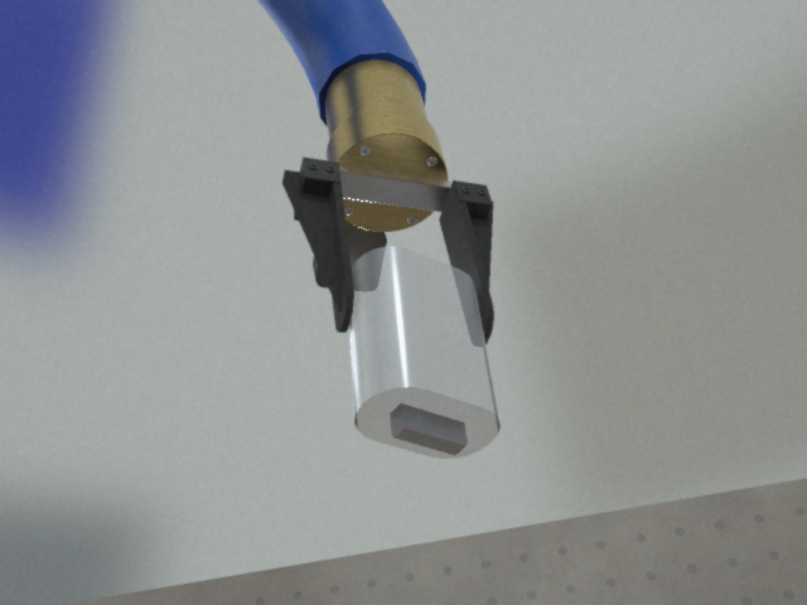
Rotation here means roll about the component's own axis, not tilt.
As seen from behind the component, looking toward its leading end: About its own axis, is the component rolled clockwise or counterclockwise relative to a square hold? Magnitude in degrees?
17° counterclockwise

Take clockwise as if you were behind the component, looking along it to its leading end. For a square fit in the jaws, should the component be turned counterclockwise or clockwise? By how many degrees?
17° clockwise

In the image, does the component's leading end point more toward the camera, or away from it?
Toward
